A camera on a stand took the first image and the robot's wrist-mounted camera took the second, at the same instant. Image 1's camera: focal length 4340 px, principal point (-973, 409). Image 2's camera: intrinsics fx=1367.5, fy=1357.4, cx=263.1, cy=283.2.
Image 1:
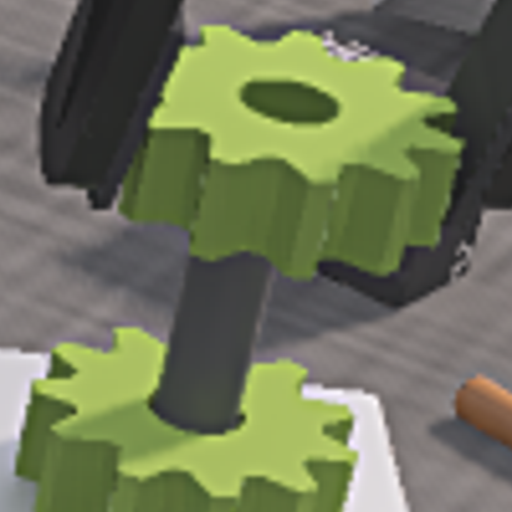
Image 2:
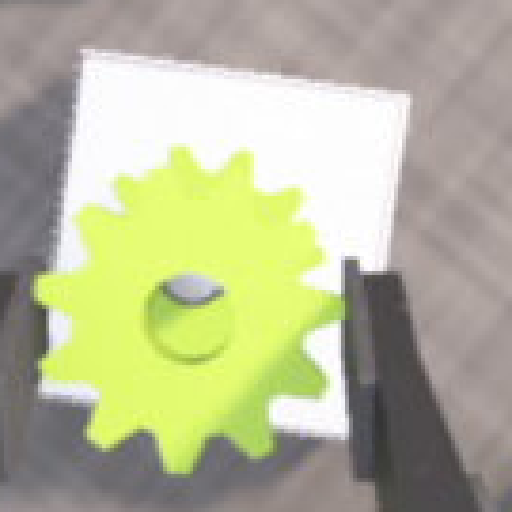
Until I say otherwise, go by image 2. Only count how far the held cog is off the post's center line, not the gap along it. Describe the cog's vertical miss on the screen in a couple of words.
Too far down

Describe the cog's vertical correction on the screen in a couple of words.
Move it up
